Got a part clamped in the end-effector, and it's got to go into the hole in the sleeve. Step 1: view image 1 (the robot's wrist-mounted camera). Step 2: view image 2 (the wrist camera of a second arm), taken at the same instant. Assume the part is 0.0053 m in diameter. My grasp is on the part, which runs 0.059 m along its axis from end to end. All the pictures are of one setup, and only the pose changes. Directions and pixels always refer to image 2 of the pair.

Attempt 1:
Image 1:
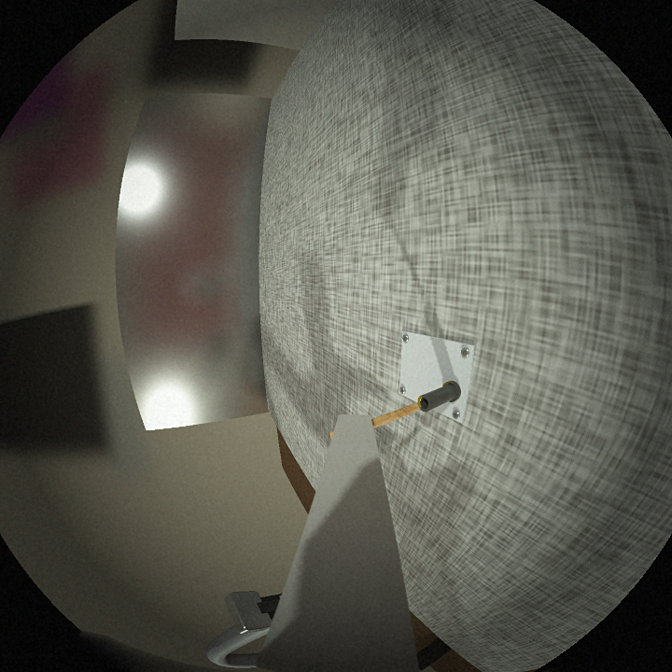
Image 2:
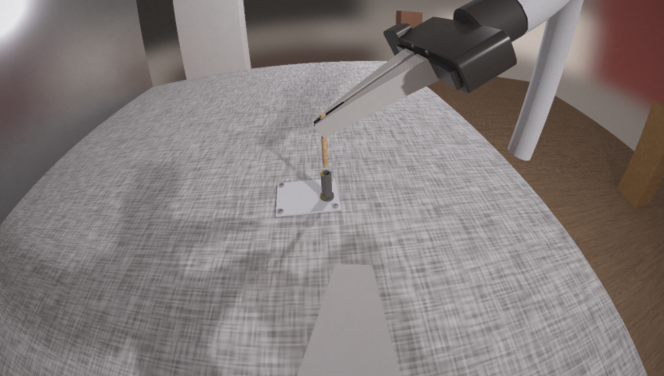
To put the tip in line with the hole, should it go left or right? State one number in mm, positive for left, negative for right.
0.0
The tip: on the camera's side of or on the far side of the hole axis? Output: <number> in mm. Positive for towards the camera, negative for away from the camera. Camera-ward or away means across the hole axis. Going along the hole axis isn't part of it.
0.0
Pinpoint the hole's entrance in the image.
(325, 173)
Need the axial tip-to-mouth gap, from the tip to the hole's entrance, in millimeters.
8.1 mm

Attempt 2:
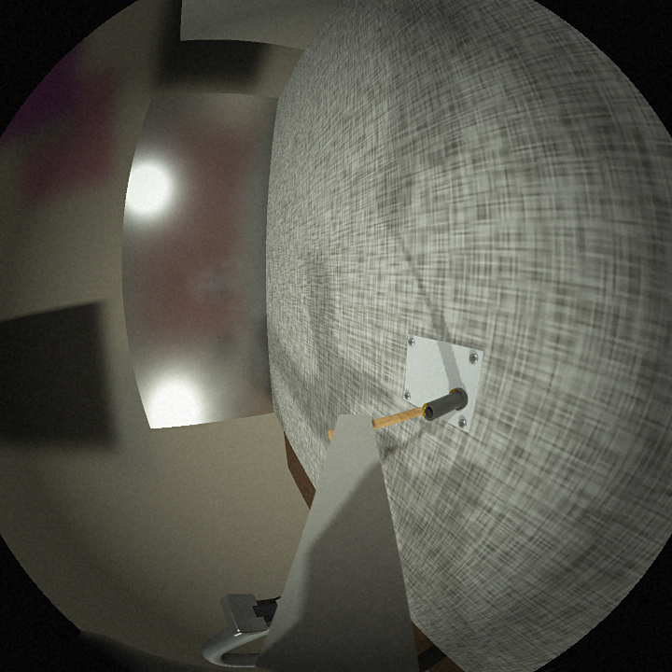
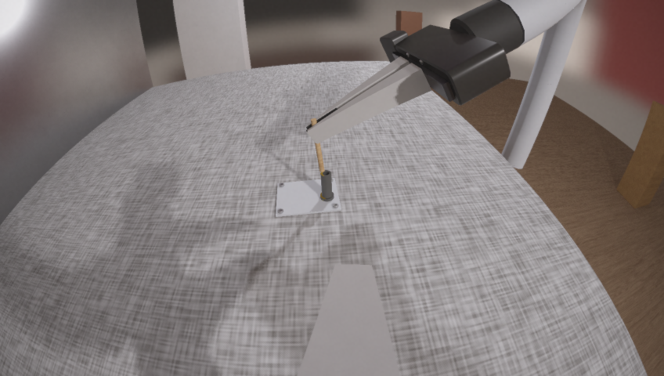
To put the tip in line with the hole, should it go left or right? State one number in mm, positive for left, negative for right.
-3.8
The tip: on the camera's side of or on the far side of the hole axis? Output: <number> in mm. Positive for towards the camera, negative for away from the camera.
0.1
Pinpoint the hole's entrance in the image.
(325, 173)
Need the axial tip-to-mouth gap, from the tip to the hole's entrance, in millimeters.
3.4 mm

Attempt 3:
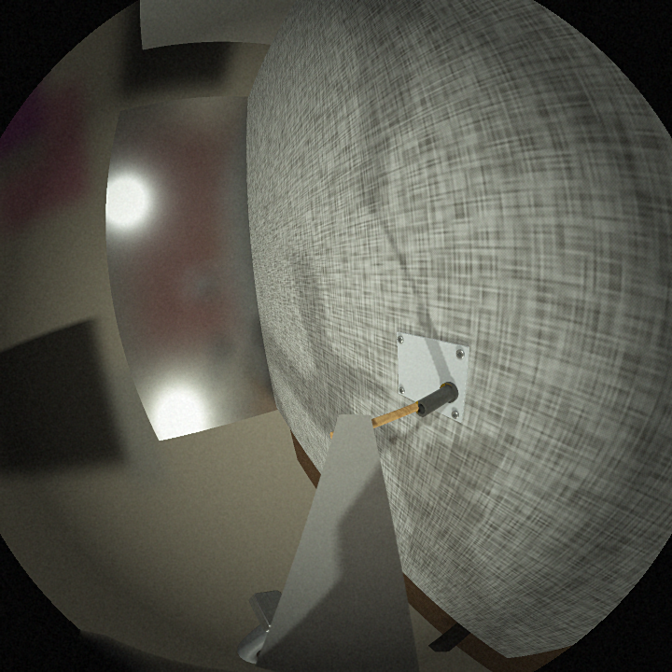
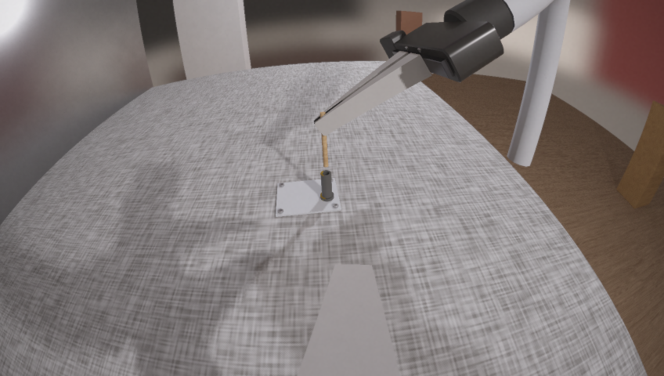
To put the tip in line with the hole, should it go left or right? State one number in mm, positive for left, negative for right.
0.5
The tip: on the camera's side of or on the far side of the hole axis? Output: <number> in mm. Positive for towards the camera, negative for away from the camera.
-4.4
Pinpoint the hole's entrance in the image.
(325, 173)
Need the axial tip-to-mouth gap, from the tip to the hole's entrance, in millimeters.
5.9 mm

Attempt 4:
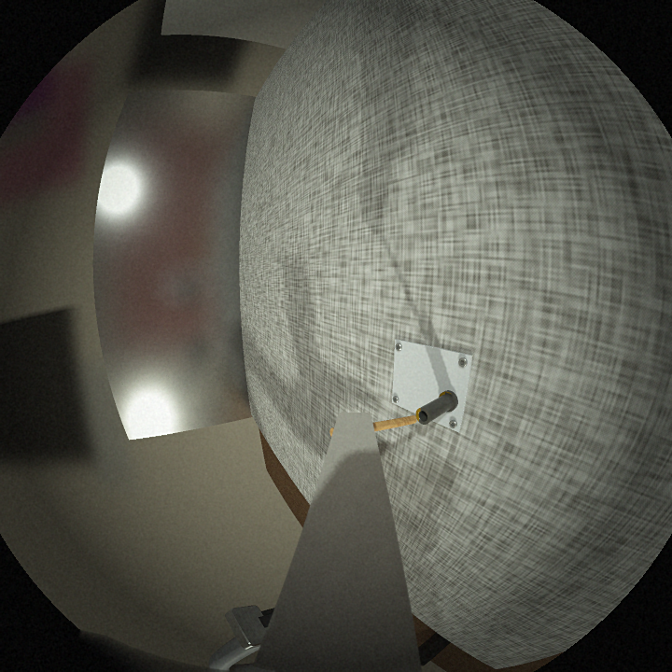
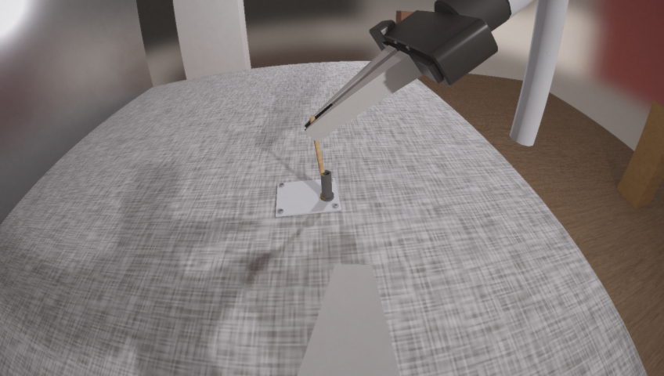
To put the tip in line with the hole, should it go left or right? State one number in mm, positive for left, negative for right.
-3.9
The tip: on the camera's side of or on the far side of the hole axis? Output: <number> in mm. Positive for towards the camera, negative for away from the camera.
2.8
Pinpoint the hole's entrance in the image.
(325, 173)
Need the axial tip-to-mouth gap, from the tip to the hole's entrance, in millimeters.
3.7 mm

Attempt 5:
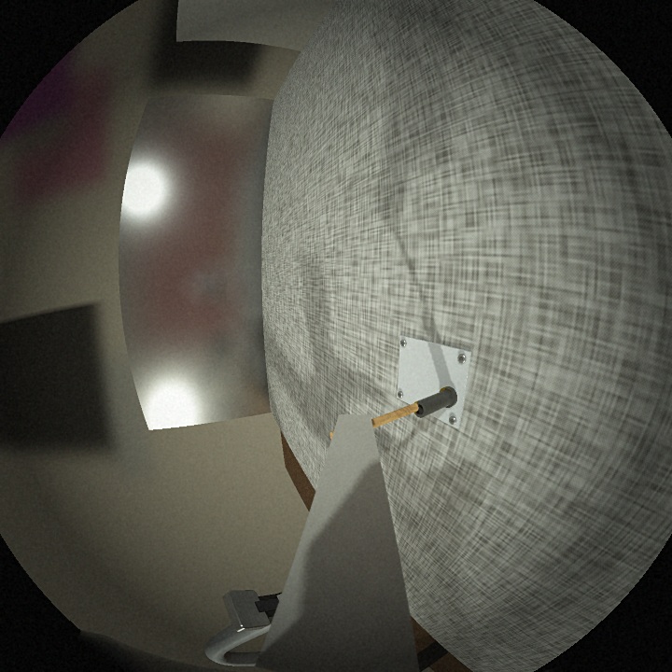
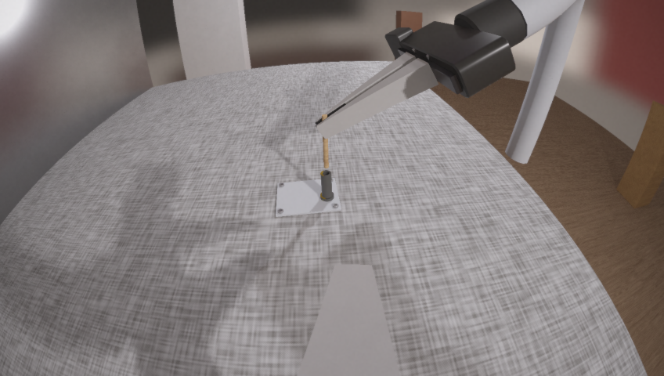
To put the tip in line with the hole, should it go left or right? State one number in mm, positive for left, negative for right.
0.8
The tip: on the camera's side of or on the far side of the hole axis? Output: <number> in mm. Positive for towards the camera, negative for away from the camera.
-3.9
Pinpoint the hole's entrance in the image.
(325, 173)
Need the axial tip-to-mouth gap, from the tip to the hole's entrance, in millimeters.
5.1 mm

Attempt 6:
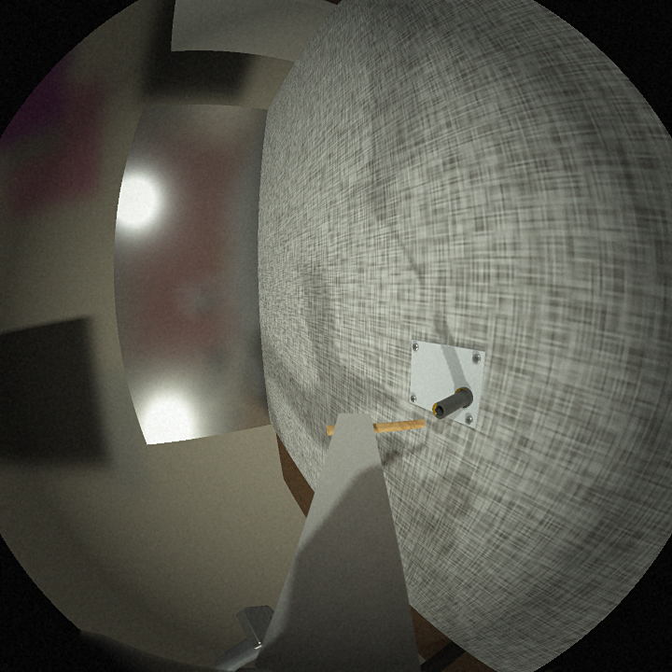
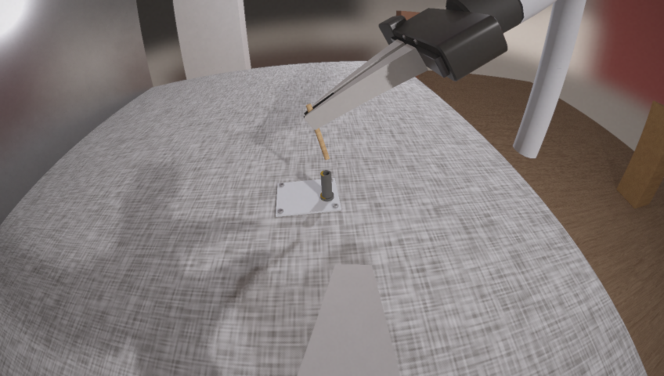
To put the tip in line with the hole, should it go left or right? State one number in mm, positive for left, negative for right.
2.1
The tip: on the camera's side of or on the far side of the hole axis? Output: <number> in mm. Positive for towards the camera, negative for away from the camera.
1.5
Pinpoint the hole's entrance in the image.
(325, 173)
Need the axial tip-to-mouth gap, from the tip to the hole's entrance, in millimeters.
18.6 mm
